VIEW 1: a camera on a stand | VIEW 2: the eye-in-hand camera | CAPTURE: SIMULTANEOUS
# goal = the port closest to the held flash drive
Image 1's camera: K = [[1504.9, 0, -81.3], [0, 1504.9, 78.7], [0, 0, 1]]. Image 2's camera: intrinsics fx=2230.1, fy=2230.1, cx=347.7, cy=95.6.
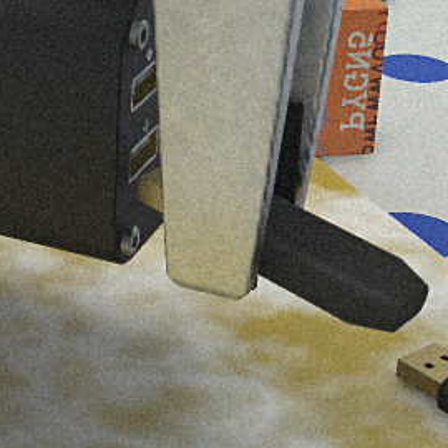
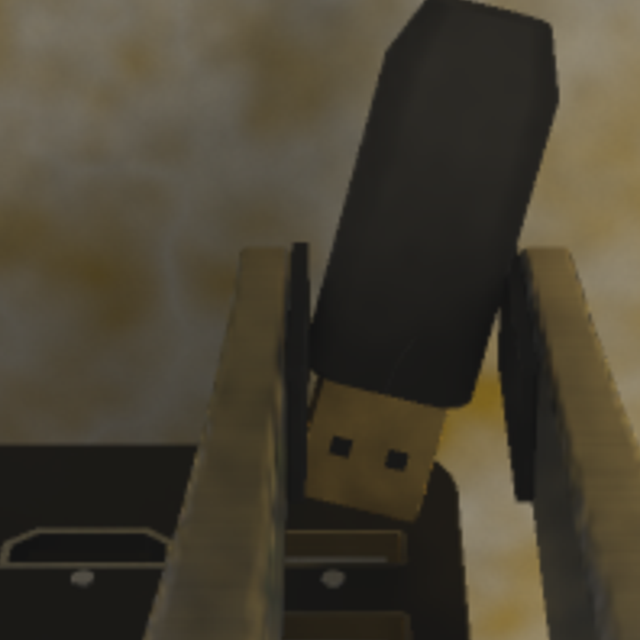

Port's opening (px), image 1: (143, 153)
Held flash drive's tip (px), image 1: (157, 176)
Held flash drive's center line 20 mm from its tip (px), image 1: (256, 228)
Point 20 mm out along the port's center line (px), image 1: (257, 176)
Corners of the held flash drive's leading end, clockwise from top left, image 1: (138, 175), (180, 154), (175, 177), (134, 198)
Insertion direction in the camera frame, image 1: [-0.87, -0.17, 0.46]
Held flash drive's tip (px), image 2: (352, 500)
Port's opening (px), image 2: (333, 548)
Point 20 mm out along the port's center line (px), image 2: (333, 355)
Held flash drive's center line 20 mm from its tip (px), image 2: (408, 300)
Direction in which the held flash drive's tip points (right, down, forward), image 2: [-0.26, 0.94, 0.22]
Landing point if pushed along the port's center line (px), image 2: (352, 531)
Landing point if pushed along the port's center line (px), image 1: (139, 172)
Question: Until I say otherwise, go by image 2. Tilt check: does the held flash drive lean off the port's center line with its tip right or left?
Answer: Left
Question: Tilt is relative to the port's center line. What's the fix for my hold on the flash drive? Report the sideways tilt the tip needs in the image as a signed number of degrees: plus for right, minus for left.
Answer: 14.8°
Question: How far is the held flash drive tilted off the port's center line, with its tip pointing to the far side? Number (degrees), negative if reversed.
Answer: -8.7
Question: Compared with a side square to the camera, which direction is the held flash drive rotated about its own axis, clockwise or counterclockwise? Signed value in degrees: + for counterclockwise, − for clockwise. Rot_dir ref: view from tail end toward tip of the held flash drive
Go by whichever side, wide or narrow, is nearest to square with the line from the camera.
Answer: +7.5
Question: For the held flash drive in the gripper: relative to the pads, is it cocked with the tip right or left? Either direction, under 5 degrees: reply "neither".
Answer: Left
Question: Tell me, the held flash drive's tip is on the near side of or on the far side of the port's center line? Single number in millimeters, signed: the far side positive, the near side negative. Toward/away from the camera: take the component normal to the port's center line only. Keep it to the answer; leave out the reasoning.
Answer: +2.9
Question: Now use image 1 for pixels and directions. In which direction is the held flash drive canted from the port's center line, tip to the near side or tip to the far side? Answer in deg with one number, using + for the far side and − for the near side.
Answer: +9.7
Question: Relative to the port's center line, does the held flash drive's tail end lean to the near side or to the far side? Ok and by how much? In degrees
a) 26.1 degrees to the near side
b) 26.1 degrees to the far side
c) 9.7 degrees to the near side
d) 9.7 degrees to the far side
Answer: c
